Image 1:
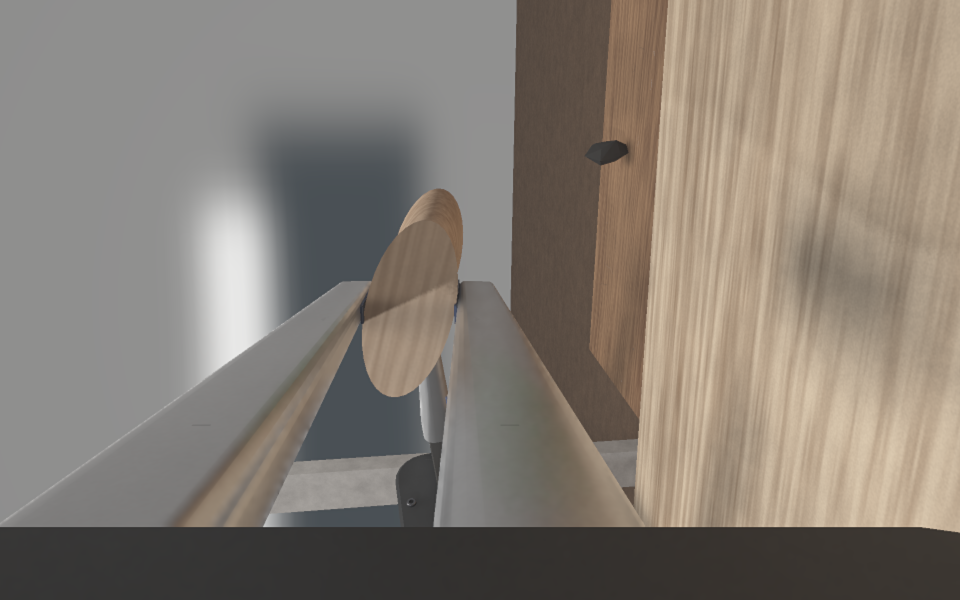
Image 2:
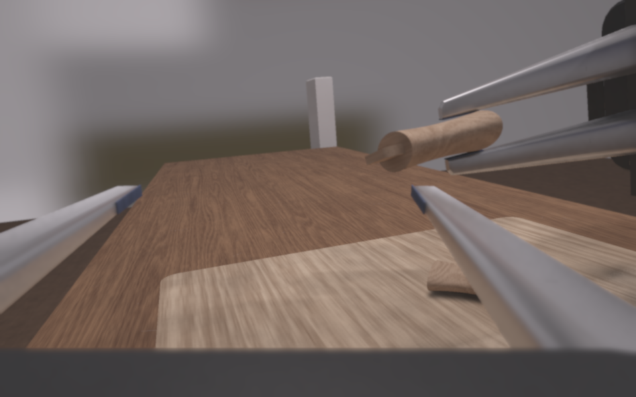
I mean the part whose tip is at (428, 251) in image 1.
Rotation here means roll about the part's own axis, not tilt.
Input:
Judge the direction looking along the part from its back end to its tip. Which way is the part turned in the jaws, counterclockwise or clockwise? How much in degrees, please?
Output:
clockwise, 14 degrees
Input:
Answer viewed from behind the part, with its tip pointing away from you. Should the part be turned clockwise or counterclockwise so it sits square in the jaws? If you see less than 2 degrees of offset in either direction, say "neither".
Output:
counterclockwise
